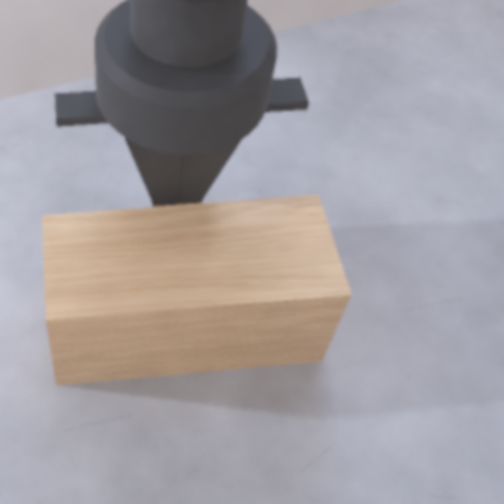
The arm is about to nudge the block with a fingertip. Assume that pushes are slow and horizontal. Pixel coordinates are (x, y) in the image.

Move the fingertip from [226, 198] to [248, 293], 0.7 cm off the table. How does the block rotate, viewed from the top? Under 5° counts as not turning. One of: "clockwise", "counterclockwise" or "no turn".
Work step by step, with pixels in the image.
In the image, it goes mostly down.
The center of mass is at [186, 290]. Projected to the push's height, it's at [183, 316].
The push's line passes right of the center of mass.
Pushing down, right of the center of mass, turns it clockwise.
Answer: clockwise
